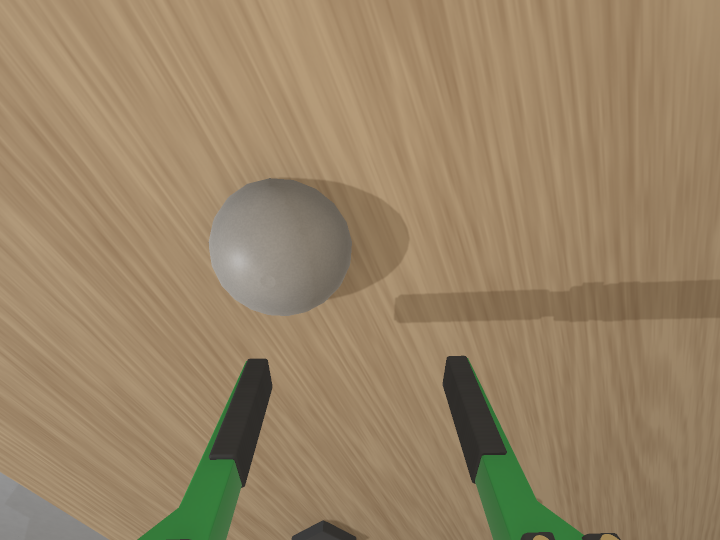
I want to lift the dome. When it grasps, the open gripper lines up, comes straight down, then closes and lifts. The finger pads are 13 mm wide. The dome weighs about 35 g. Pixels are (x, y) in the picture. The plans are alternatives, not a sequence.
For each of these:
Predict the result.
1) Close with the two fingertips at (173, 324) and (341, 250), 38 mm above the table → The fingers miss it, and close on air.
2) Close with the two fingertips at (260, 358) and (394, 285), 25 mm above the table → The fingers miss it, and close on air.
